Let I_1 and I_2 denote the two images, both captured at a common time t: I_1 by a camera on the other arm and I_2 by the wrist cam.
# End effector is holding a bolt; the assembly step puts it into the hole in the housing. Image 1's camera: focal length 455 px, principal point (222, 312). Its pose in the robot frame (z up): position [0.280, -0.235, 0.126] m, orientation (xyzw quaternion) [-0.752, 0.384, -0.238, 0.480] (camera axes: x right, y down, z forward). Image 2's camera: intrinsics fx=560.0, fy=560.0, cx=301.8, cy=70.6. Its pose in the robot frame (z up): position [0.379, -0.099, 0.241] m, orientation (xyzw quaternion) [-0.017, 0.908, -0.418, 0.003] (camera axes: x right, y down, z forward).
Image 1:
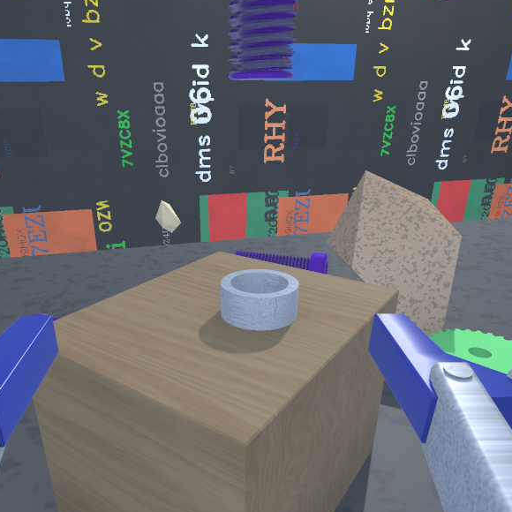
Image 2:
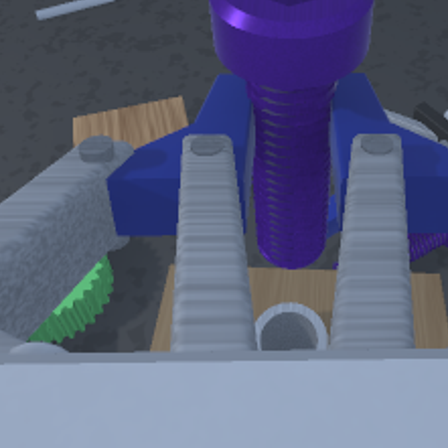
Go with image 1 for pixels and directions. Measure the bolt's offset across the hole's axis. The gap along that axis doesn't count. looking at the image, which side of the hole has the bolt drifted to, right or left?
left
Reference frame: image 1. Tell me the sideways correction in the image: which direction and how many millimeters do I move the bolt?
Right, 0.9 mm
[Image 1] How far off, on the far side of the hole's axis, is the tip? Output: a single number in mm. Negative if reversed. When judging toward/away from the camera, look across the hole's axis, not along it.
-0.7
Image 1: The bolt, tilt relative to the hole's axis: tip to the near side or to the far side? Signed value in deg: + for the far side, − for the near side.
0
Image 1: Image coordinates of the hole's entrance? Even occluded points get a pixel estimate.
(259, 282)
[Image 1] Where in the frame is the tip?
(261, 79)
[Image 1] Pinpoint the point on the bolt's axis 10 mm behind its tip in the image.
(262, 29)
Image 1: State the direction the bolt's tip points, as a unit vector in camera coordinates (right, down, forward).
[0.01, 0.90, 0.43]
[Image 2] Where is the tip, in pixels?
(292, 239)
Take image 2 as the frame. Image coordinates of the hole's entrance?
(289, 339)
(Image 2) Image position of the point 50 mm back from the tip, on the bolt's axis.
(291, 71)
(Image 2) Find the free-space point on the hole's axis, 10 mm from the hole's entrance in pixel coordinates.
(288, 323)
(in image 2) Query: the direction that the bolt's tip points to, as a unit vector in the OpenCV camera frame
[-0.01, 0.76, 0.65]
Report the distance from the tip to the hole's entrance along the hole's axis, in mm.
51.9 mm
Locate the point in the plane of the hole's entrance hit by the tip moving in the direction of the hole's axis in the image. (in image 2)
(292, 341)
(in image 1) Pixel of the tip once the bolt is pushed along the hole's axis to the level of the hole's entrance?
(256, 283)
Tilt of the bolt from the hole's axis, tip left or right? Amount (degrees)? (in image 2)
0°
